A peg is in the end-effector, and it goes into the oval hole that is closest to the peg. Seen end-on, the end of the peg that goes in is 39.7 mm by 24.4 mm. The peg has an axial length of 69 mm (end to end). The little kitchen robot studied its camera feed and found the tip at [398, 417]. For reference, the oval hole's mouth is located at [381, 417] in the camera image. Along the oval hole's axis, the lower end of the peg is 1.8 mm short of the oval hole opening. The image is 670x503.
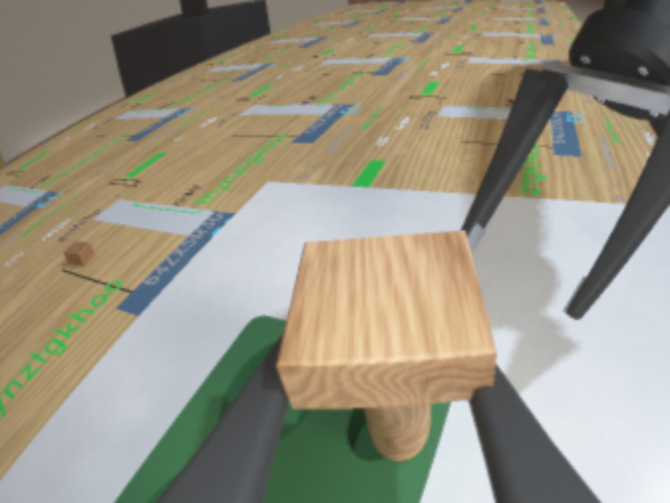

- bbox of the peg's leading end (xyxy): [368, 379, 430, 460]
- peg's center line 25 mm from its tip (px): [394, 379]
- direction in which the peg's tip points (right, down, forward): [0.09, 0.87, 0.49]
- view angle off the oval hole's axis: 34°
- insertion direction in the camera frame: [0.09, 0.87, 0.49]
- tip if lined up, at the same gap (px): [381, 414]
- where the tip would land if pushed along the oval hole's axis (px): [399, 420]
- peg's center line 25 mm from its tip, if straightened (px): [394, 379]
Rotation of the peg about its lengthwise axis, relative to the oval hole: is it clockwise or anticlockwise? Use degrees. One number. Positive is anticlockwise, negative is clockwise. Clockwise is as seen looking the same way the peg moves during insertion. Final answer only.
19
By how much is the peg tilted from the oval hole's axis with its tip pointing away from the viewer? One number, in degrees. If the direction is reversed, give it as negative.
0
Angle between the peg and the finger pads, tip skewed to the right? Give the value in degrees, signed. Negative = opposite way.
5
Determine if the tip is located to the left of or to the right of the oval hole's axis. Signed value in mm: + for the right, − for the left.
6.8
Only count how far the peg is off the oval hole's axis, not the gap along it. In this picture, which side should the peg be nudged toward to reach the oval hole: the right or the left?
It should be nudged toward the left.
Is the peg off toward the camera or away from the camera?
toward the camera
